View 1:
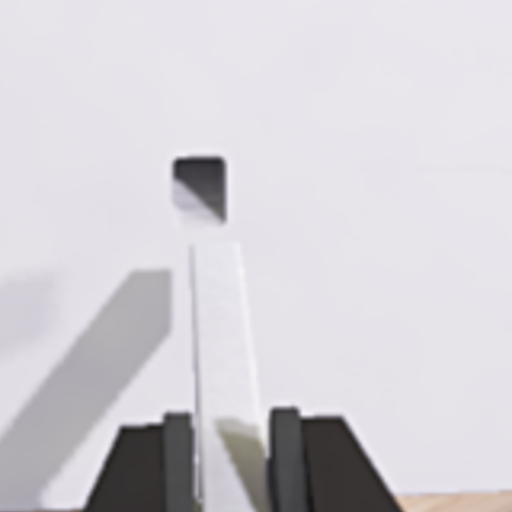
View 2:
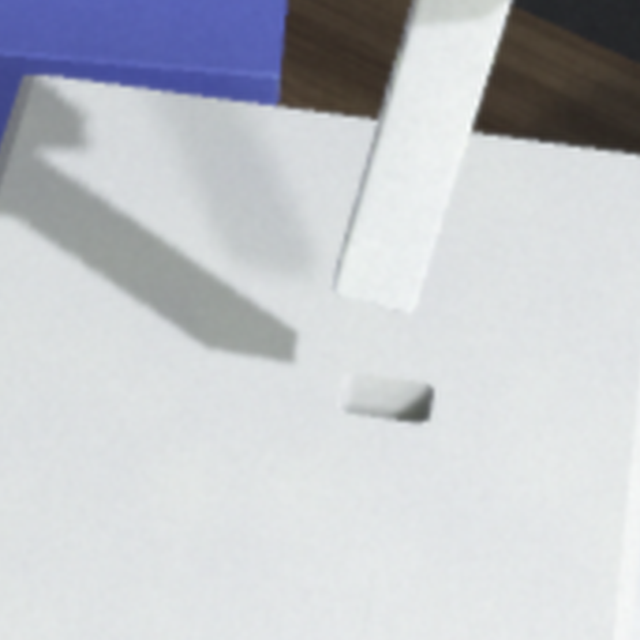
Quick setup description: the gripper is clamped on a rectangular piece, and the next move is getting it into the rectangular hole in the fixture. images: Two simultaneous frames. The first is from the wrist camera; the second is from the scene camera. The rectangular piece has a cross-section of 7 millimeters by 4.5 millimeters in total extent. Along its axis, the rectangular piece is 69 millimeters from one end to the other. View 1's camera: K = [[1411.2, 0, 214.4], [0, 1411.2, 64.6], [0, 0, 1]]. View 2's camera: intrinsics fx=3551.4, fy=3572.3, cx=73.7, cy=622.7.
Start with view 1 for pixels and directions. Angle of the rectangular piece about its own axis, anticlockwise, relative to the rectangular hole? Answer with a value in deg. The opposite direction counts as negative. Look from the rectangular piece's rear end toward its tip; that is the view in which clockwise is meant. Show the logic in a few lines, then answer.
Across its tip, its midline runs from (195, 277) to (235, 276)
Matched to the rectangular hole, that would run from (195, 277) to (235, 276)
So it's rolled about 0°
Answer: 0
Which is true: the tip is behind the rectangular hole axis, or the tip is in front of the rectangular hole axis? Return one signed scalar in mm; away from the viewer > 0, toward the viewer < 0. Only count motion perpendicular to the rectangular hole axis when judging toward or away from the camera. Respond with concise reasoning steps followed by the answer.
View 1: tip at (215, 276), rectangular hole at (199, 192)
View 2: tip at (374, 290), rectangular hole at (386, 398)
Let g be the gap along the axis, d the offset away from view 1's camera, and s the offset to the right in view 1
s ≈ 0.9 mm
In view 1 it looks 7.7 mm out along the axis: 0.48 g + 0.88 d - 0.01 s = 7.7
In view 2 it looks 8.7 mm out along the axis: 0.76 g - 0.65 s = 8.7
Solving: g = 12.2 mm, d = 2.1 mm
Answer: 2.1
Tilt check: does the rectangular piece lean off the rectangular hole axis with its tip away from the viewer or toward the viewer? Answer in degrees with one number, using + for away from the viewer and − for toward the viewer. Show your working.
If it were straight, the rectangular piece would be seen about 32° from end-on
It's seen about 24° from end-on
Its rear end leans 32 - 24 = 8° toward the viewer, so its tip points away from the viewer
Answer: 8
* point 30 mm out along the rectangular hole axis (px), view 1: (211, 376)
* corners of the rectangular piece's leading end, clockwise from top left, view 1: (194, 246), (234, 244), (236, 307), (196, 308)
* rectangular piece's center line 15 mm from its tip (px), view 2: (416, 148)
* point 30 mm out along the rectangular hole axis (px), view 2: (421, 111)
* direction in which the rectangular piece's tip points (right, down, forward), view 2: [-0.17, 0.69, 0.70]
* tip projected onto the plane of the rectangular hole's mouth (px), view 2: (361, 402)
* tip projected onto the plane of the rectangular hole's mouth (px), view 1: (210, 210)
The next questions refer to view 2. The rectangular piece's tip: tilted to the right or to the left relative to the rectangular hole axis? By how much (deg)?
8° left
